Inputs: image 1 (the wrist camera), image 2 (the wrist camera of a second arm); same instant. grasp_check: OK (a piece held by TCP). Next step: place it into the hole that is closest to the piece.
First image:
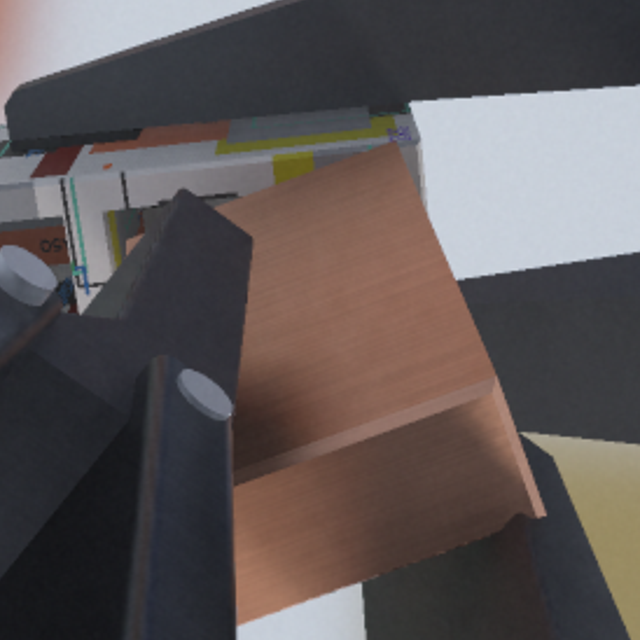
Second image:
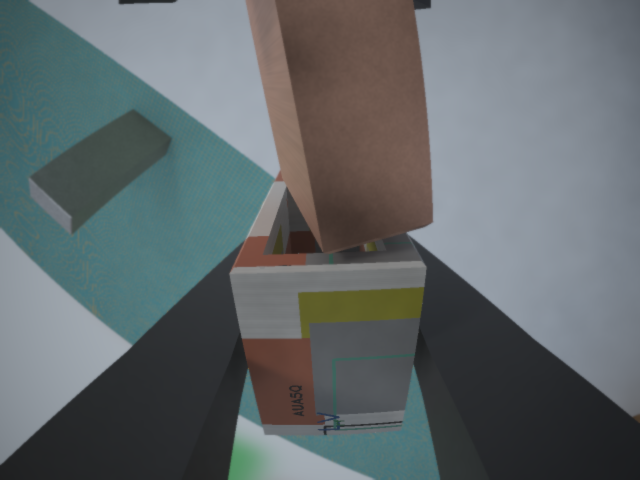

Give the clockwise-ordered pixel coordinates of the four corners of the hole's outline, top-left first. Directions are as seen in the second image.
(286, 186), (359, 183), (386, 250), (262, 254)

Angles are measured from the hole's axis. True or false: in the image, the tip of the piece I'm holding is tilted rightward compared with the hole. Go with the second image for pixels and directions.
True

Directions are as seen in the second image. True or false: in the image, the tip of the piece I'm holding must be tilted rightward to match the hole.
False

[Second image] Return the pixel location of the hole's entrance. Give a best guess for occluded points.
(323, 209)

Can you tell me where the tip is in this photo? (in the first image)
(281, 240)

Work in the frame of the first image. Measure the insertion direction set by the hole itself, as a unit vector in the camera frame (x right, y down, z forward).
[-0.01, -0.26, 0.97]

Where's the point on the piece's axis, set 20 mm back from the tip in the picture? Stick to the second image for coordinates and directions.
(324, 91)

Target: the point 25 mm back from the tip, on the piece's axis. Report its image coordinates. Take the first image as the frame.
(298, 331)

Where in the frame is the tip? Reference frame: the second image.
(341, 199)

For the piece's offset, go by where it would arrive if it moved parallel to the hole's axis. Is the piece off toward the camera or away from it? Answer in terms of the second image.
toward

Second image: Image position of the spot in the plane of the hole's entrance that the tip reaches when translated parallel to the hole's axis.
(342, 216)

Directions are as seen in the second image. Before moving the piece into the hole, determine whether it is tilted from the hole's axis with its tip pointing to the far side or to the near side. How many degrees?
5° to the far side

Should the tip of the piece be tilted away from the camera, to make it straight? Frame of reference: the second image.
No

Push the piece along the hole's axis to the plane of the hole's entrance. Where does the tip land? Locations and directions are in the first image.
(282, 232)

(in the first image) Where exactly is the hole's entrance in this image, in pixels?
(255, 260)

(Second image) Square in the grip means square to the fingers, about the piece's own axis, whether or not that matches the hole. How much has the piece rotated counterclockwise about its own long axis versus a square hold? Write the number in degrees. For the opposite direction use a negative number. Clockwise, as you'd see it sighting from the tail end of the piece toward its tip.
-32

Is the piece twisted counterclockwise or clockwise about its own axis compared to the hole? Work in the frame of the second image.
Counterclockwise

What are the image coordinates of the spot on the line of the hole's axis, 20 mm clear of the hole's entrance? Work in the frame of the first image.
(249, 313)

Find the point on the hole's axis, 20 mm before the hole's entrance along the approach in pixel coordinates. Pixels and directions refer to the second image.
(319, 108)

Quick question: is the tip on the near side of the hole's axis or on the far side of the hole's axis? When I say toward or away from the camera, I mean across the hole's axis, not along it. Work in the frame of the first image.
Near side
